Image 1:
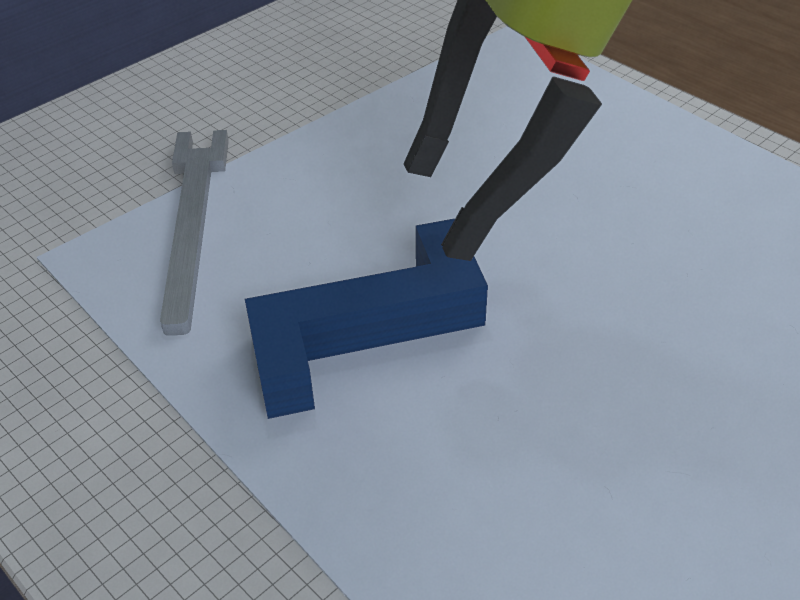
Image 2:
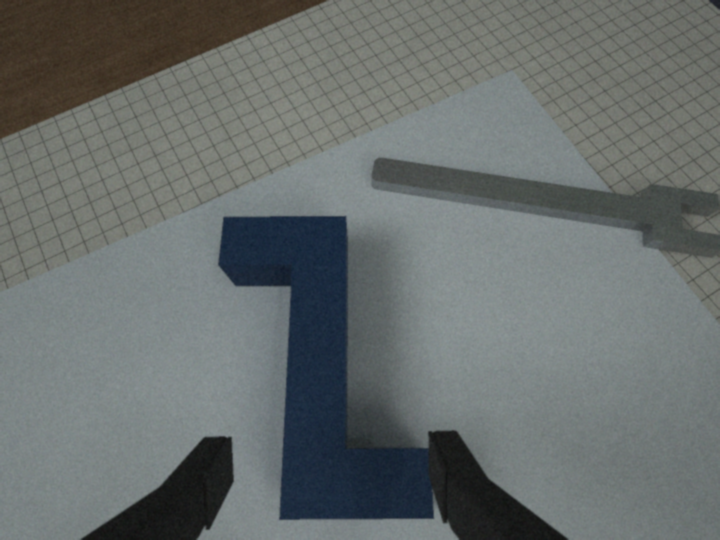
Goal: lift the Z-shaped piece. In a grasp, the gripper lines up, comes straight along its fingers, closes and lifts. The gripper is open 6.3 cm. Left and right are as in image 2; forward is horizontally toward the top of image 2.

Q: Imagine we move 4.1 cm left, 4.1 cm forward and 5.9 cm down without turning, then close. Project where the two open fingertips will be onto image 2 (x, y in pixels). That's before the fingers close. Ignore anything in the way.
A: (189, 360) and (321, 357)

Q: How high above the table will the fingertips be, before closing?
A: 1.5 cm

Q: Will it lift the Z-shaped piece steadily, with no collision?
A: No

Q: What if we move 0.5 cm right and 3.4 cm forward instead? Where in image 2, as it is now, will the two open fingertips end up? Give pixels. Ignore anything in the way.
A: (258, 353) and (438, 348)

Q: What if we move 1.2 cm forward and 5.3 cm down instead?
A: (267, 423) and (410, 420)

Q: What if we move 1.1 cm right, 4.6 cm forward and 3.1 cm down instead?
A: (289, 339) and (438, 335)

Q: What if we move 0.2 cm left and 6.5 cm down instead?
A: (266, 453) and (404, 449)
